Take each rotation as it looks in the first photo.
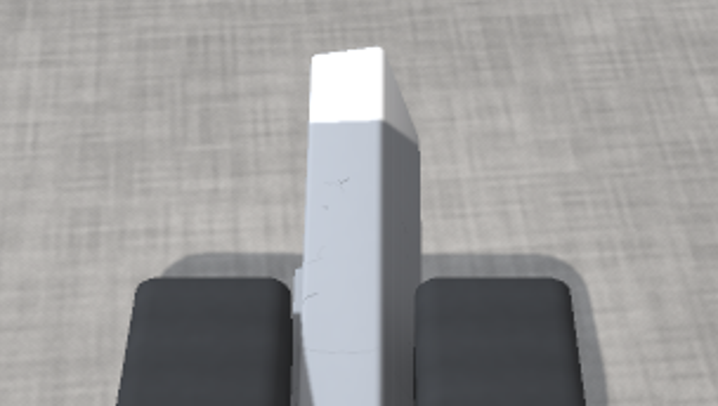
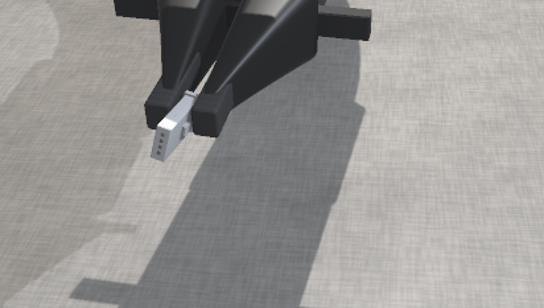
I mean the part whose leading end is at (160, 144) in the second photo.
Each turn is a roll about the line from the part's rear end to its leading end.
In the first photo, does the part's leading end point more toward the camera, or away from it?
Away

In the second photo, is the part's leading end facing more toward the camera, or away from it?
Toward

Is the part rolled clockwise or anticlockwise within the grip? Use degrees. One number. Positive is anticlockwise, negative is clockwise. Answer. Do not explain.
13

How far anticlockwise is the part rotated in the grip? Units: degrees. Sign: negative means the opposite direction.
13
